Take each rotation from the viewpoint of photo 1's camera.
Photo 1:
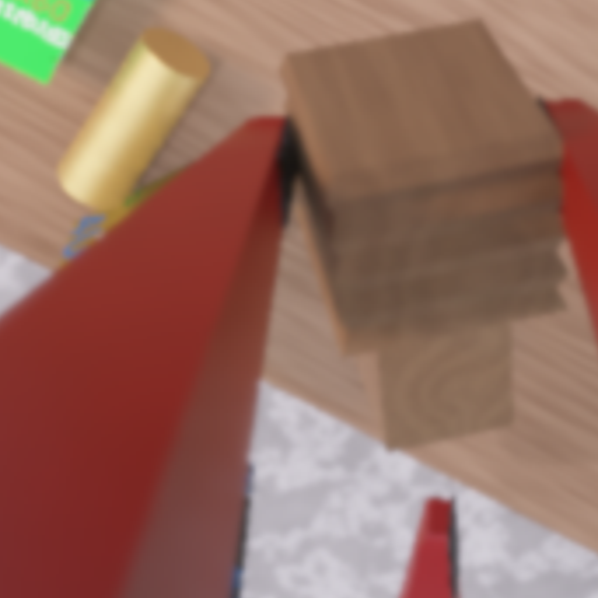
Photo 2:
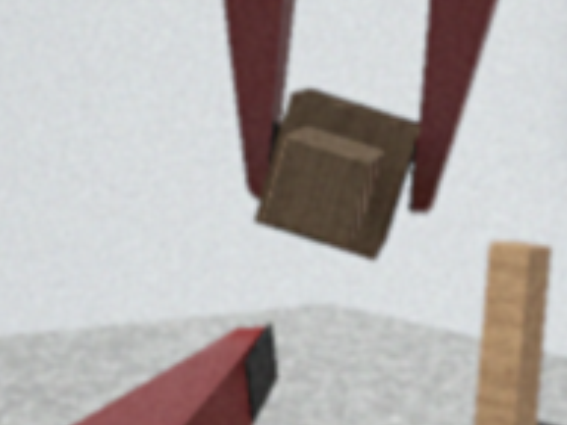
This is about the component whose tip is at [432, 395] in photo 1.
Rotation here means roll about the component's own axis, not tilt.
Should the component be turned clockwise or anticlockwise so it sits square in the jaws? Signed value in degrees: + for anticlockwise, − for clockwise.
-13
